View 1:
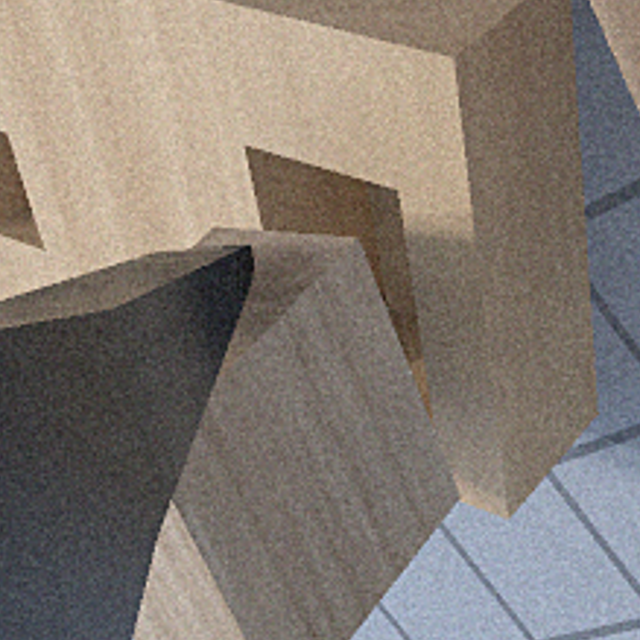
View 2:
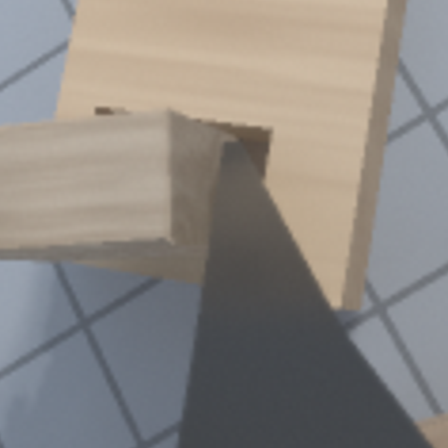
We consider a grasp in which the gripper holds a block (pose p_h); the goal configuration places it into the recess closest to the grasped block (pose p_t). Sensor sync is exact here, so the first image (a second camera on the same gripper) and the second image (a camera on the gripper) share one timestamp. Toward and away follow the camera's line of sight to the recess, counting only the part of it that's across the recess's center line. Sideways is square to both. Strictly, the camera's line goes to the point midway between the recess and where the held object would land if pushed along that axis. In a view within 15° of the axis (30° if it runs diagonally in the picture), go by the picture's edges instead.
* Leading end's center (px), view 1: (344, 360)
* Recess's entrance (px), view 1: (343, 300)
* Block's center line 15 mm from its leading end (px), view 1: (248, 466)
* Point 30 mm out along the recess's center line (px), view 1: (133, 494)
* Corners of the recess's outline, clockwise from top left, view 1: (243, 144), (398, 190), (436, 445), (298, 393)
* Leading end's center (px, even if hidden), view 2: (149, 201)
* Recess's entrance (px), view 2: (172, 171)
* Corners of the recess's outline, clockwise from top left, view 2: (96, 106), (273, 128), (254, 241), (75, 213)
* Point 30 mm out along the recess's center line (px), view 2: (95, 139)
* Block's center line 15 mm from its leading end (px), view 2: (105, 193)
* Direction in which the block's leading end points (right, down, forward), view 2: [0.28, 0.15, 0.95]
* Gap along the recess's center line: 7.4 mm
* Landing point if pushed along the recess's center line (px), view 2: (166, 206)
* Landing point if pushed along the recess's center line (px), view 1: (391, 316)
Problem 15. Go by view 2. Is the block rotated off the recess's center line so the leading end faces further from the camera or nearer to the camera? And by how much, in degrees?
1° nearer
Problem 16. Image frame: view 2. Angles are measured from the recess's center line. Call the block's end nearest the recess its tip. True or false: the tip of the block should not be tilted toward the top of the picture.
True
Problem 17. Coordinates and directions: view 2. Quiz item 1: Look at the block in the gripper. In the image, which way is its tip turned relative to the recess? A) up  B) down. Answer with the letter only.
A
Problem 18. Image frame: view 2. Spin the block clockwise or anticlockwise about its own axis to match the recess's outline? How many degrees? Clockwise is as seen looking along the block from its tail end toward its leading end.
12° clockwise
